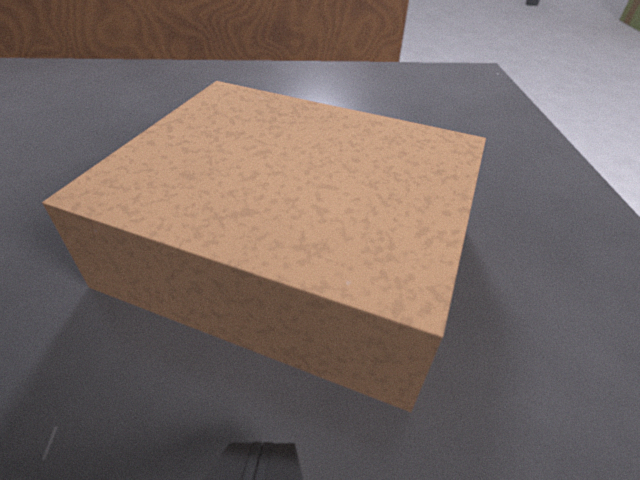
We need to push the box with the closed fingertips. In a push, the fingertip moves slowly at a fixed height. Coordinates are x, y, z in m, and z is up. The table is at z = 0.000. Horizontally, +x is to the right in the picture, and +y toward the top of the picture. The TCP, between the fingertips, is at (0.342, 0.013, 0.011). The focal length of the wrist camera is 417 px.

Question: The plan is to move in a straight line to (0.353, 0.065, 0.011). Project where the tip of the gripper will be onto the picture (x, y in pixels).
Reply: (313, 280)

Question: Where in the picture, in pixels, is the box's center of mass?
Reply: (292, 210)

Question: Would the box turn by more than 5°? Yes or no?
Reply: Yes
